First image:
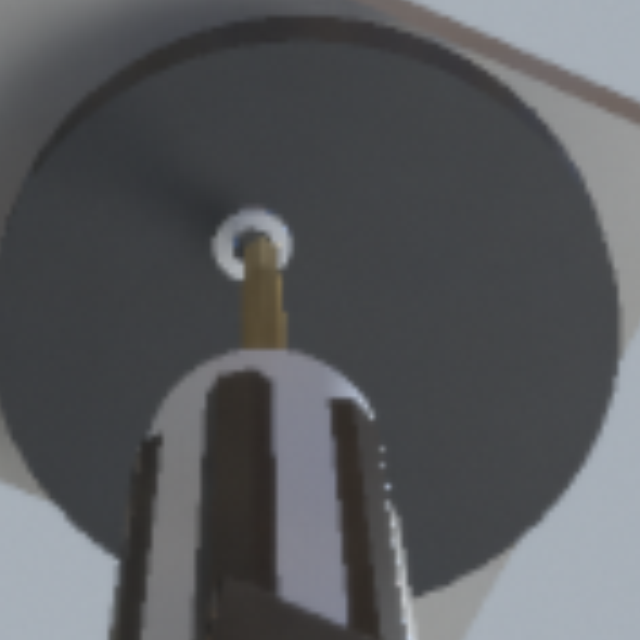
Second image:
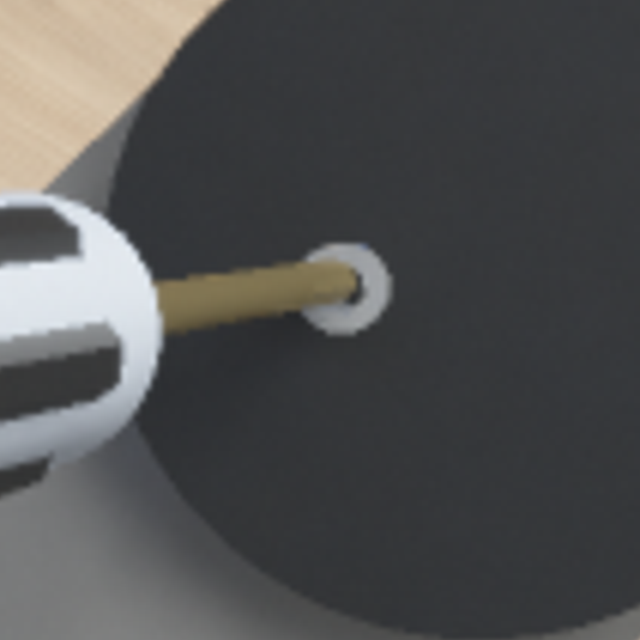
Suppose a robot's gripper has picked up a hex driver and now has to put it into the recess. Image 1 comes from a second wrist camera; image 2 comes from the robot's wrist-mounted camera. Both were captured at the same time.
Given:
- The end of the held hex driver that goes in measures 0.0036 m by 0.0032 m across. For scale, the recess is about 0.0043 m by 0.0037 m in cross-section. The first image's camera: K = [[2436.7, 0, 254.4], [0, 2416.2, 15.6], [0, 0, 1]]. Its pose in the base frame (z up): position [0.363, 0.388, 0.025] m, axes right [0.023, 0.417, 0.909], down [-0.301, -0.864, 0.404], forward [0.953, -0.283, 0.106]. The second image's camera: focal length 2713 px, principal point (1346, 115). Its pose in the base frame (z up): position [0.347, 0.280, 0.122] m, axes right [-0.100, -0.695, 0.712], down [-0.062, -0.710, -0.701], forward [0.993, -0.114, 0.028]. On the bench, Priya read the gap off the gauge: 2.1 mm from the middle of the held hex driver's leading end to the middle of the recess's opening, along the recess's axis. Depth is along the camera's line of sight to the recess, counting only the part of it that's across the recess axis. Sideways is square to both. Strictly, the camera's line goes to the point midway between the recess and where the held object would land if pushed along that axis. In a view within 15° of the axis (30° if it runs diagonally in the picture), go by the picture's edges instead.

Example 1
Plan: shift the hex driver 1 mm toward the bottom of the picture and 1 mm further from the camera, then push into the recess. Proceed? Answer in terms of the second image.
Not yet. Swing the hex driver's rear end 6° toward the bottom of the picture and 4° nearer to the camera, pivoting on its leading end. Then make that move, and push it straight in.
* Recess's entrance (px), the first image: (252, 246)
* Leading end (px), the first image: (262, 254)
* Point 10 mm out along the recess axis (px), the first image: (249, 288)
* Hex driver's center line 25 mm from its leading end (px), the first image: (262, 337)
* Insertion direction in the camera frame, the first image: [0.02, -0.30, 0.95]
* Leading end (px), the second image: (336, 280)
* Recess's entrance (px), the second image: (340, 288)
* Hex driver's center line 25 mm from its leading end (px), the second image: (210, 300)
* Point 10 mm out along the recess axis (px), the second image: (307, 304)
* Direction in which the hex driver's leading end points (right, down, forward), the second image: [0.00, 0.00, 1.00]
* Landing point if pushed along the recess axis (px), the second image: (343, 277)
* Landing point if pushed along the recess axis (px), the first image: (262, 245)
